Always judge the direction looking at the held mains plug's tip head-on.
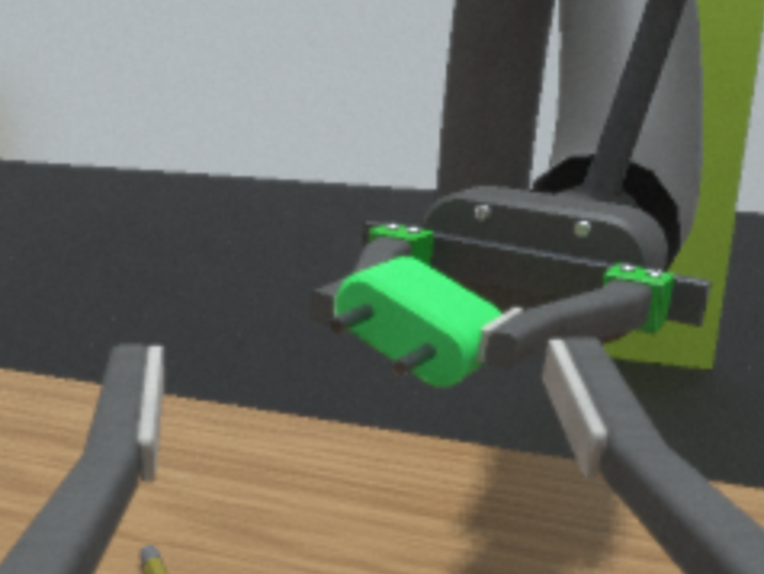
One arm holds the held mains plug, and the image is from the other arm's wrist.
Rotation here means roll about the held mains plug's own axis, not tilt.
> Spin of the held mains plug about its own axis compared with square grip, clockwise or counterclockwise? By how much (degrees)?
Clockwise, 20.4 deg
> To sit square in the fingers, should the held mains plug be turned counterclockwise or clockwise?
Counterclockwise
